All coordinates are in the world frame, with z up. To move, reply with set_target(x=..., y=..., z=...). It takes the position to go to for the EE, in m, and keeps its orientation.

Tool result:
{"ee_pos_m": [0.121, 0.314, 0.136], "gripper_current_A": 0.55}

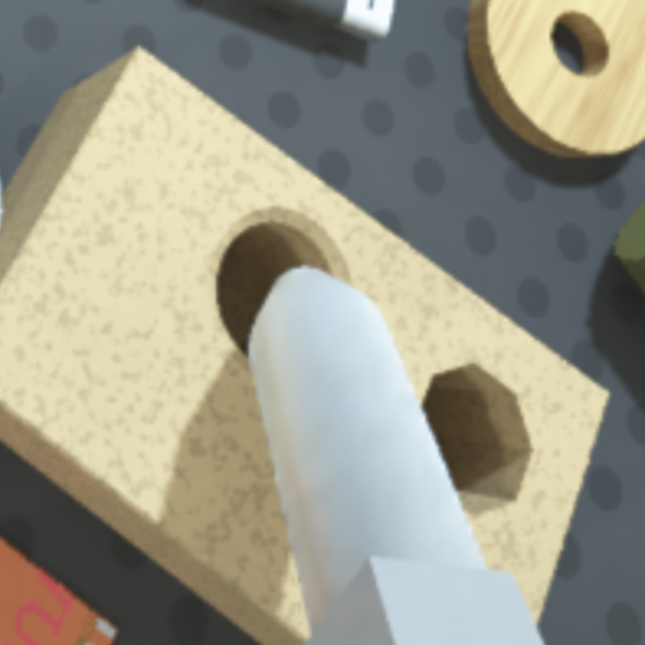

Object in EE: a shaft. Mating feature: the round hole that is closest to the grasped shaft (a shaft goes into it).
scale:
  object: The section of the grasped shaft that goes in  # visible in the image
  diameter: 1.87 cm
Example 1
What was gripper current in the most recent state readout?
0.55 A
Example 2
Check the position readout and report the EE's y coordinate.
0.314 m
